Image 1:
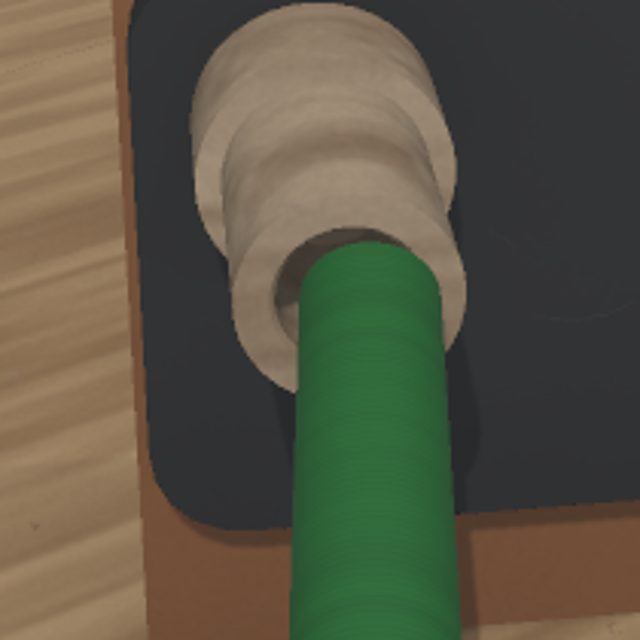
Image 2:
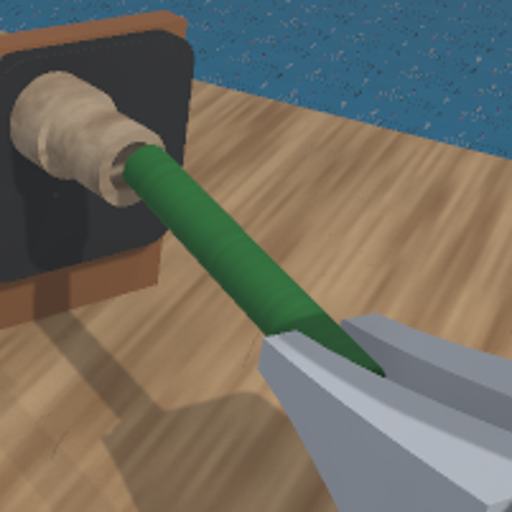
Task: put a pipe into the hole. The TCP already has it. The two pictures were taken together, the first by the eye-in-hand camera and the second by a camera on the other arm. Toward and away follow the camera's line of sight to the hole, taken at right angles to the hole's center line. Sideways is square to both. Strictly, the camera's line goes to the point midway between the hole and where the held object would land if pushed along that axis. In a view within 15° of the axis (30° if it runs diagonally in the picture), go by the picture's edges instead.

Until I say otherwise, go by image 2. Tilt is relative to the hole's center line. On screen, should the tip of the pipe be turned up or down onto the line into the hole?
down
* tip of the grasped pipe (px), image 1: (370,299)
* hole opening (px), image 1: (349,299)
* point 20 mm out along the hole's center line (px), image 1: (384,475)
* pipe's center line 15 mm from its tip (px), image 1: (372,462)
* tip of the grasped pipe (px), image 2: (144,166)
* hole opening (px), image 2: (132,168)
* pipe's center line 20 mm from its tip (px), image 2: (203,227)
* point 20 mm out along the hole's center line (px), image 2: (202,211)
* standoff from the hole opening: 2.0 mm
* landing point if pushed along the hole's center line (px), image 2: (138,161)
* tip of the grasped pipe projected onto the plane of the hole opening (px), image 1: (367,284)
